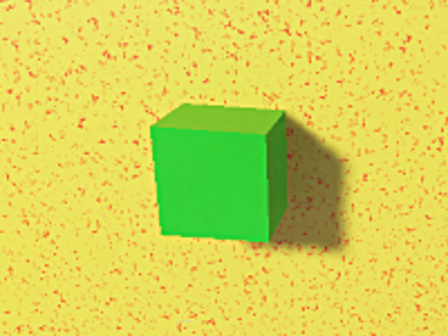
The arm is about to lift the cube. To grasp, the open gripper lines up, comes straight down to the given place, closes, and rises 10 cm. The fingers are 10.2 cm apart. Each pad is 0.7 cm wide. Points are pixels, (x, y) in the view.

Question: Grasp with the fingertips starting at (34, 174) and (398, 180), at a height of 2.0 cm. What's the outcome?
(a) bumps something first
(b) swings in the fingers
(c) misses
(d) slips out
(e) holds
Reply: e
